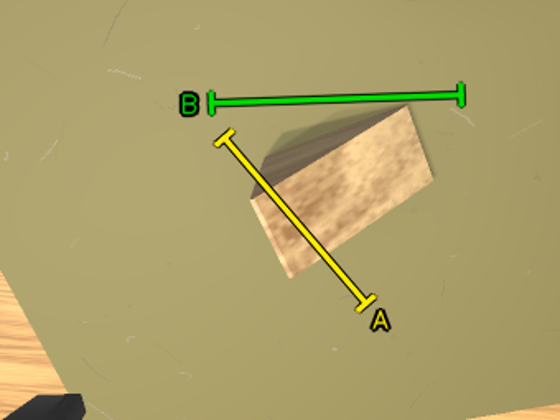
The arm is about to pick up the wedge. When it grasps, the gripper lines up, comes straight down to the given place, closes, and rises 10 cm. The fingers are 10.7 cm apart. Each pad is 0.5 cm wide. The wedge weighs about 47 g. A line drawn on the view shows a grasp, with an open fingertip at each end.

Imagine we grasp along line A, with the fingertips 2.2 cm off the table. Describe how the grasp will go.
It's held firmly, and lifts cleanly.
